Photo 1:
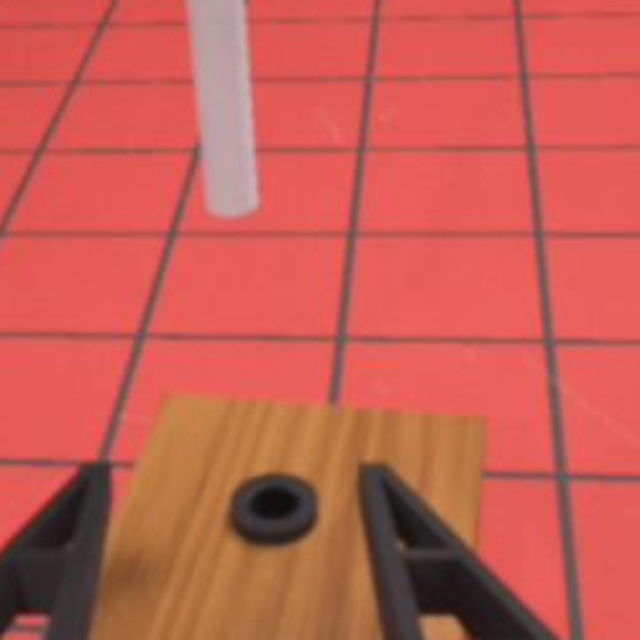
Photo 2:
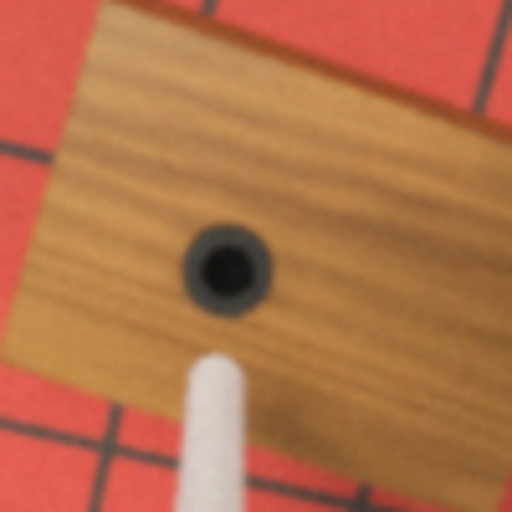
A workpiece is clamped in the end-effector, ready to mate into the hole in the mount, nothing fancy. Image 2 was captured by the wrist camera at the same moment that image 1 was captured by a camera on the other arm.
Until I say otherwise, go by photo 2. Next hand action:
Shift the workpiece 2.1 mm right and 3.2 mm toward the top of the picture. Then guide it straight in.
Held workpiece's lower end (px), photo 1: [231, 203]
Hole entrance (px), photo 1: [273, 501]
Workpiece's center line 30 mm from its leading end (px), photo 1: [215, 5]
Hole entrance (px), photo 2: [227, 273]
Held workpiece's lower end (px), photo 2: [216, 382]
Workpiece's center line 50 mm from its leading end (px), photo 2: [210, 498]
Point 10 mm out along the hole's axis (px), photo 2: [228, 285]
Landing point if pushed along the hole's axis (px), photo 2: [215, 291]
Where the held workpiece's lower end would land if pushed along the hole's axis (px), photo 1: [254, 496]
